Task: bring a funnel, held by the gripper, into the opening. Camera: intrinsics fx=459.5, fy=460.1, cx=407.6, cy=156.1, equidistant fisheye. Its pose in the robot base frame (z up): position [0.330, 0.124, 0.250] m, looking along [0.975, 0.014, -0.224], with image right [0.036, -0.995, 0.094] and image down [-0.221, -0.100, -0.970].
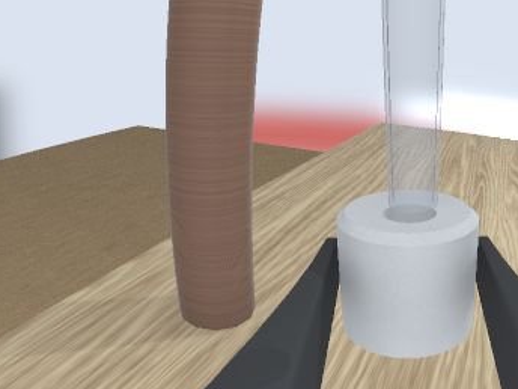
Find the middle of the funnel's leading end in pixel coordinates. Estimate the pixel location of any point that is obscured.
[413, 204]
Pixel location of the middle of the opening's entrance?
[409, 212]
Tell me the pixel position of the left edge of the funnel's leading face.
[388, 204]
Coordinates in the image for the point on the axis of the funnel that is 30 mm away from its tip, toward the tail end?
[413, 46]
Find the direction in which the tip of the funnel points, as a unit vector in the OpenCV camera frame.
[0.00, 0.97, 0.23]
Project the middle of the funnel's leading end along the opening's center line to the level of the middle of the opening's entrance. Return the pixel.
[412, 258]
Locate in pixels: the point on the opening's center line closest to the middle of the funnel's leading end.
[409, 168]
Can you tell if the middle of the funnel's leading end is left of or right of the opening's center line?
right
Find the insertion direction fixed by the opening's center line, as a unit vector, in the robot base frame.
[0.01, -0.09, -1.00]
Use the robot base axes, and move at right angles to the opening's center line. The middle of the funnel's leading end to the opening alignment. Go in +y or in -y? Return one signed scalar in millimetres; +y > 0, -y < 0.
2
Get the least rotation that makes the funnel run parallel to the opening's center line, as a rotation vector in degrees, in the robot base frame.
[0, 0, 0]
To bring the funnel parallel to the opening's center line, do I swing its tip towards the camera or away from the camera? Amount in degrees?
0°
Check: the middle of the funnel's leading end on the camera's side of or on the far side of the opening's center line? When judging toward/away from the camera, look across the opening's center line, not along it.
camera's side
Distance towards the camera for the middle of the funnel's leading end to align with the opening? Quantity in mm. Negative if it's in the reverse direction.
-27
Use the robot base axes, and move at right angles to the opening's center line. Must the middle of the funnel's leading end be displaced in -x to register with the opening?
no
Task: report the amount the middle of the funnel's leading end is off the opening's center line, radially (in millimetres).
27 mm
